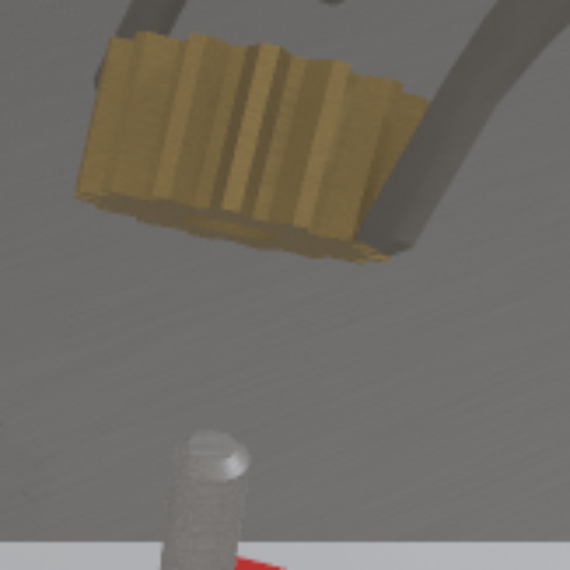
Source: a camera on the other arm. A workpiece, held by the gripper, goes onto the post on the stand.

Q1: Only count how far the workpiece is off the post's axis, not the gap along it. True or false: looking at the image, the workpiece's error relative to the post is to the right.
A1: False

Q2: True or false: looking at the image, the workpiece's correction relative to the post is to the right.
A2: True

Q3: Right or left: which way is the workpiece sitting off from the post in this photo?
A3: left

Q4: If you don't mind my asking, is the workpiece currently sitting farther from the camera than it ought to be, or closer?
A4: closer

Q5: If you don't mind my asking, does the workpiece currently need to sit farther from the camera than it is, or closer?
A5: farther

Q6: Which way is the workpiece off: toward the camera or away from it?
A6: Toward the camera, 5.1 mm.

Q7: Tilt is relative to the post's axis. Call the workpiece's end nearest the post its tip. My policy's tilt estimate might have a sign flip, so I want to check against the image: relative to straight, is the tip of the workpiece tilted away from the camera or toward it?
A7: The tip is tilted toward the camera.

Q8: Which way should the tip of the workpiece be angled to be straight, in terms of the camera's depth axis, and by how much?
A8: Away from the camera, 35°

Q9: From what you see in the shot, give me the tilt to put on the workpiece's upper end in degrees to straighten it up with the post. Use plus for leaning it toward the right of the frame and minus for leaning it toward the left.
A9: -7°
